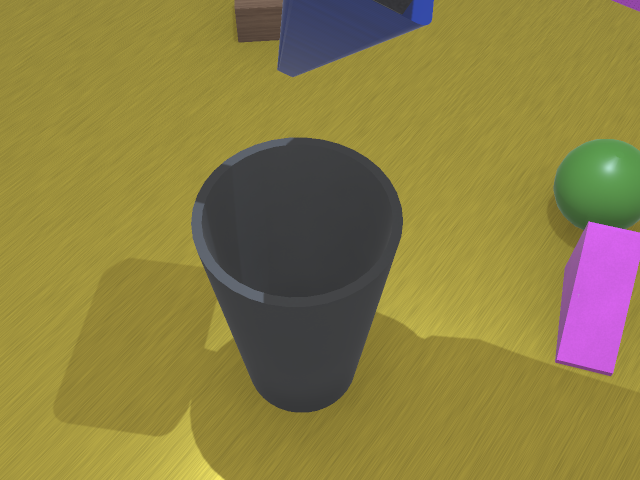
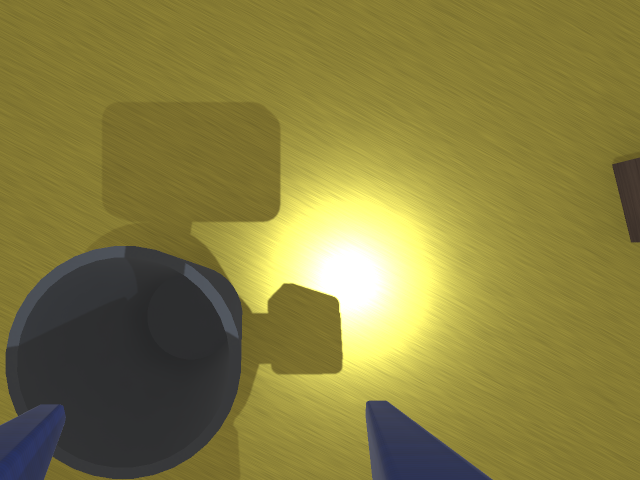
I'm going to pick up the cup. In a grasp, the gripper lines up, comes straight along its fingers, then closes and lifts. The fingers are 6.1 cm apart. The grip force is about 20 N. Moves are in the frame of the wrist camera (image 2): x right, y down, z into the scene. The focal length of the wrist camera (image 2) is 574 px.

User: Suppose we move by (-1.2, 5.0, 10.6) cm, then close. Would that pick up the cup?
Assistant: No

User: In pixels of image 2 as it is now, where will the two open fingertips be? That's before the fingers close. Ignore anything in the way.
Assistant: (156, 458) and (314, 456)

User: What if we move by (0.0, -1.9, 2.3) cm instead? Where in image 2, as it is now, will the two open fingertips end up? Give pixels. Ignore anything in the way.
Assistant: (107, 305) and (358, 304)

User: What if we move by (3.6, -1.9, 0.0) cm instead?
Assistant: (244, 319) and (541, 317)

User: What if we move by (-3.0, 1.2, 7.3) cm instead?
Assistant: (73, 382) and (259, 380)

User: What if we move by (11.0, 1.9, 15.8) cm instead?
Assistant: (442, 351) and (567, 350)
